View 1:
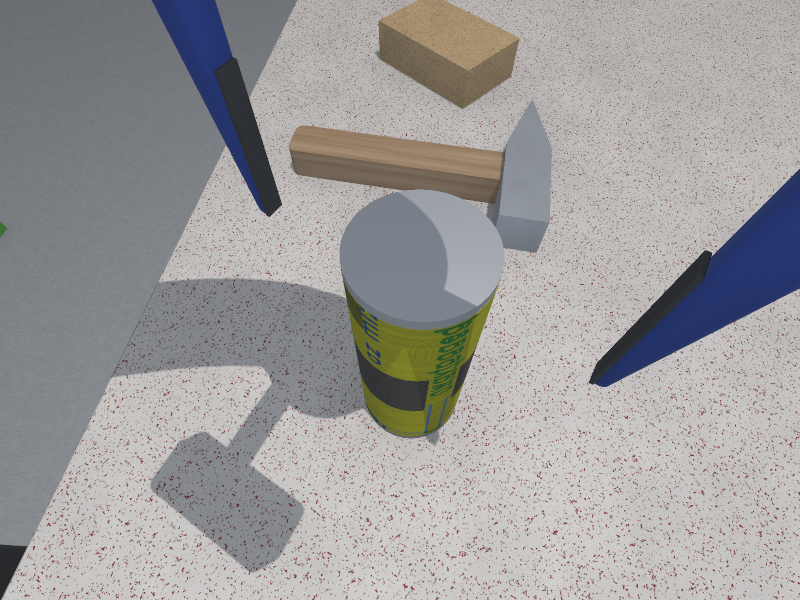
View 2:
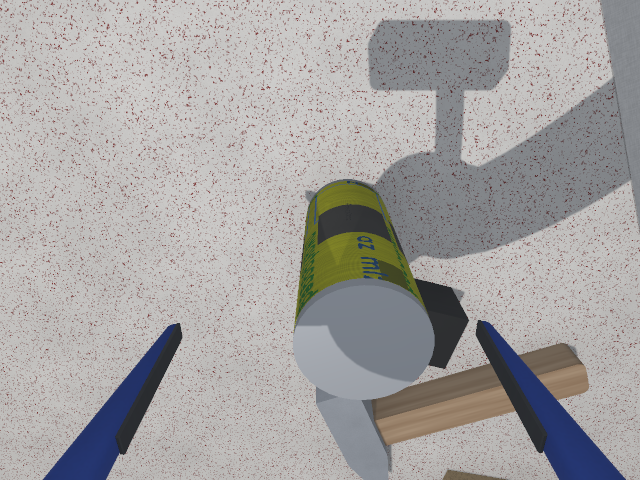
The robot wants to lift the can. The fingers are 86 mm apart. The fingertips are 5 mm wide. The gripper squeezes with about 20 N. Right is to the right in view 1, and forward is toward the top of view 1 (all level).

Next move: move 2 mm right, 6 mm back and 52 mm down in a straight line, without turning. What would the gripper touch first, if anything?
Nothing
